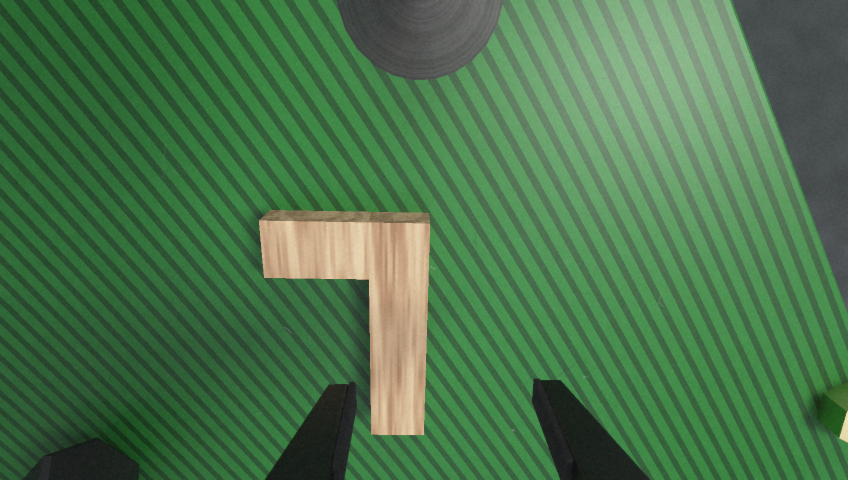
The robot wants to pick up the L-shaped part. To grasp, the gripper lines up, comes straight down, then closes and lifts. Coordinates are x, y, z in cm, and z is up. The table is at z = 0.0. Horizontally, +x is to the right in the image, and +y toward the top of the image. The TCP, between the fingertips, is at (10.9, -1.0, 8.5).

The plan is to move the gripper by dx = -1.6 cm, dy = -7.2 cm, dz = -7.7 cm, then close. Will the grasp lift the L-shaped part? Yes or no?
Yes

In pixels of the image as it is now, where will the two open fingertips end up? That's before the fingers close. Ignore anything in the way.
(349, 415) and (463, 412)

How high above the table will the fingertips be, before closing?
0.7 cm

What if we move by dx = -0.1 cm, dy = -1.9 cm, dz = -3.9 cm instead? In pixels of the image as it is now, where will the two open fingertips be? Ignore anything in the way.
(365, 375) and (507, 373)
